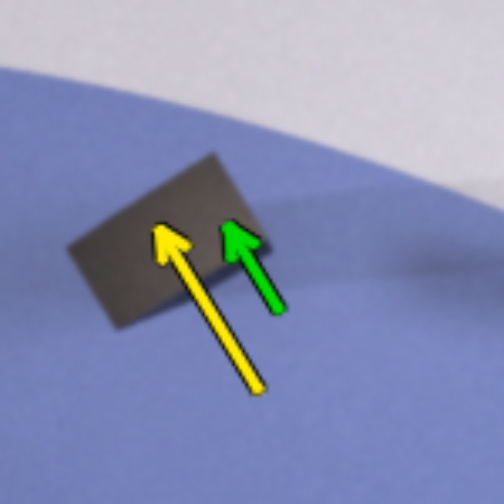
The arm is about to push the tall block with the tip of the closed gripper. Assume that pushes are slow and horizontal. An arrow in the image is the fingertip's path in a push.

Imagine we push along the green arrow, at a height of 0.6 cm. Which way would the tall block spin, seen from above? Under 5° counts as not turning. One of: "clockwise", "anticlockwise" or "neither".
anticlockwise
